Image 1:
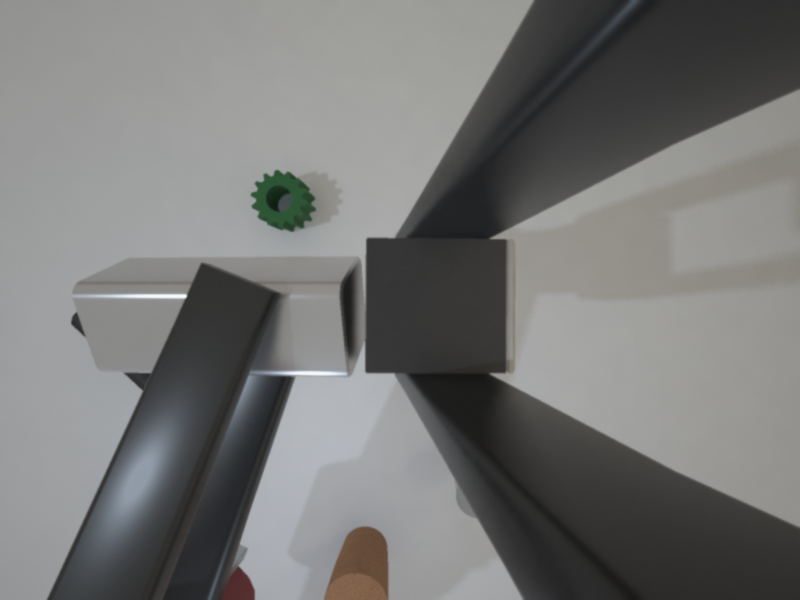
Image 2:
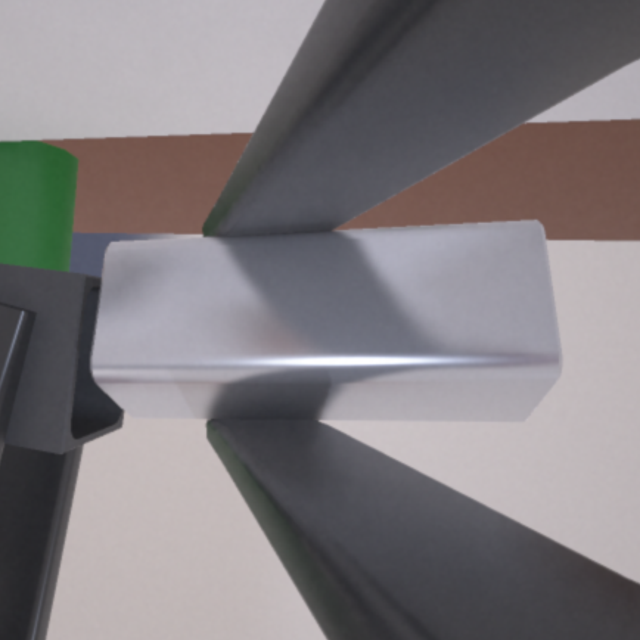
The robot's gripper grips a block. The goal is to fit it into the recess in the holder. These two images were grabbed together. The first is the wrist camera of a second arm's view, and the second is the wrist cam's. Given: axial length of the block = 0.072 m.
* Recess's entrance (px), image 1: (367, 305)
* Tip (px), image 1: (356, 314)
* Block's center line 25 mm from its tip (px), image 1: (269, 313)
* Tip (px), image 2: (121, 333)
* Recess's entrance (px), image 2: (106, 360)
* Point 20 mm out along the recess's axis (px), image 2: (205, 376)
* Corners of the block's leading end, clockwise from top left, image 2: (107, 238), (147, 302), (134, 419), (87, 374)
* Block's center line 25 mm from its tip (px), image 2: (252, 331)
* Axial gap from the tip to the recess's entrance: 3.2 mm
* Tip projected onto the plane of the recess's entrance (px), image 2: (105, 331)
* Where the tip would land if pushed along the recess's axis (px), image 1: (367, 314)
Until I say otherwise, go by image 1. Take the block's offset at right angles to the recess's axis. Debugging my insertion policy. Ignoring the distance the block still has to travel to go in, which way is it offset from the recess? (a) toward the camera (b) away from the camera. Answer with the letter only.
b
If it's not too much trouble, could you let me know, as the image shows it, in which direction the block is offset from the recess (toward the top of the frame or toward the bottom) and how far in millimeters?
Toward the bottom of the frame, 2.4 mm
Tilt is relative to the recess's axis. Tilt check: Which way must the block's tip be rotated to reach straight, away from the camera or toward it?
The tip must be rotated 9° away from the camera.
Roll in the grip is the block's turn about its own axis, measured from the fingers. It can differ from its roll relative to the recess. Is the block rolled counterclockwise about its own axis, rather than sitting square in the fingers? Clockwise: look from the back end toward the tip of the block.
No
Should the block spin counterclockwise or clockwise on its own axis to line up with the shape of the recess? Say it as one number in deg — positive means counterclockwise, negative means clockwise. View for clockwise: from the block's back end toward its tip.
24
